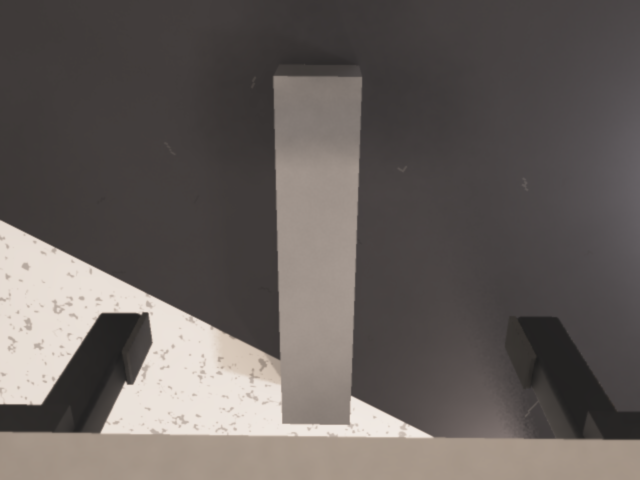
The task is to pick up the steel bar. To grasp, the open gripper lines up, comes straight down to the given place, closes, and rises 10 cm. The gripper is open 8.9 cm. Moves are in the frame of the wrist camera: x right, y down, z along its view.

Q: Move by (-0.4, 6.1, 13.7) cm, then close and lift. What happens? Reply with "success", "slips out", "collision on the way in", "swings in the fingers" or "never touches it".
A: never touches it
